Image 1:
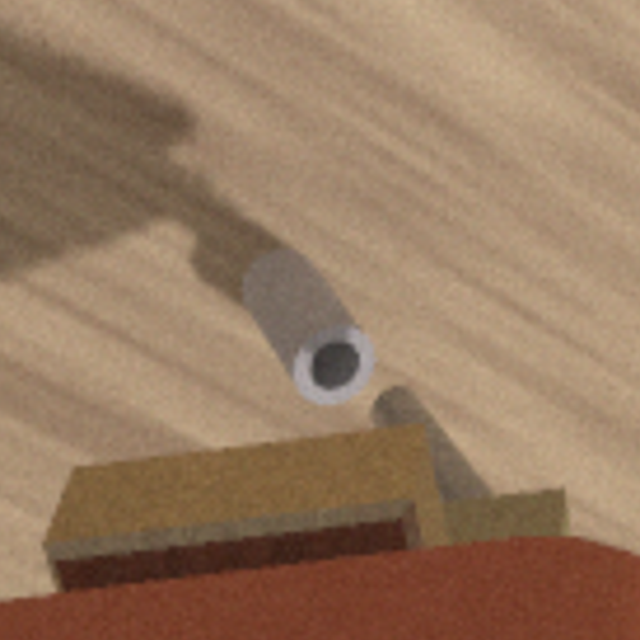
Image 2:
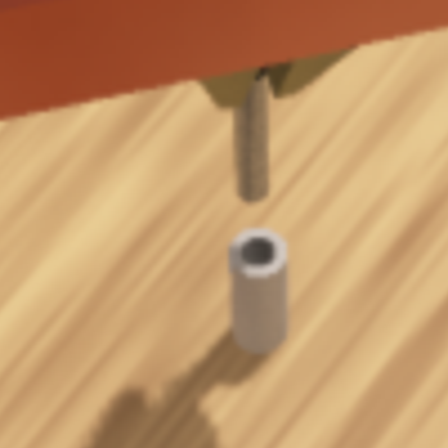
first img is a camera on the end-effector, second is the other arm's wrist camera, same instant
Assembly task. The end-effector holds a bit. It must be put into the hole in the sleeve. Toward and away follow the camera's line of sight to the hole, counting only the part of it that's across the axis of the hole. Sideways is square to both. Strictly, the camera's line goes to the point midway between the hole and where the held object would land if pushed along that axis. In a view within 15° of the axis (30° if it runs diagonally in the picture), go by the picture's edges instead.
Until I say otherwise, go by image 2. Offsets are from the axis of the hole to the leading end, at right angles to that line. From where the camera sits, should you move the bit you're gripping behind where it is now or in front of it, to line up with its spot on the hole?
In front
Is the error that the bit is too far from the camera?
Yes
